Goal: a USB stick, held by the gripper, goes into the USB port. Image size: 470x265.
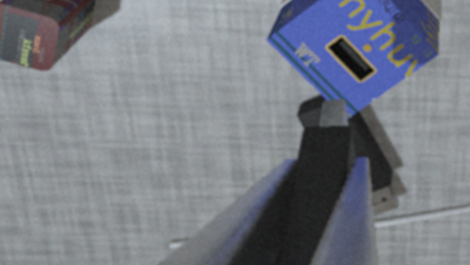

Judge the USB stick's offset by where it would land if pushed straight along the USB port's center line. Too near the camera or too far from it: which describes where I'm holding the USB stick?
Too far from it.
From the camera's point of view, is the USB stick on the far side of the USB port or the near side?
The far side
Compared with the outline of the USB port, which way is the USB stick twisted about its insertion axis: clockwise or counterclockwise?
It's twisted clockwise.
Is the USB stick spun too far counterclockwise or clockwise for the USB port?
Clockwise
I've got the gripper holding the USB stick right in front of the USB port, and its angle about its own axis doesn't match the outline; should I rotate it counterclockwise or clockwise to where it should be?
Rotate it 37° counterclockwise.
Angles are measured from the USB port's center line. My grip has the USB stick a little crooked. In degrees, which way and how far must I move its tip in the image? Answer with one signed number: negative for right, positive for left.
-3°
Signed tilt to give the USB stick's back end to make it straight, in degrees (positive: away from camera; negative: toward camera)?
-5°
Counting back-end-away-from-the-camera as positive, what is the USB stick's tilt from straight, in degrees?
5 degrees
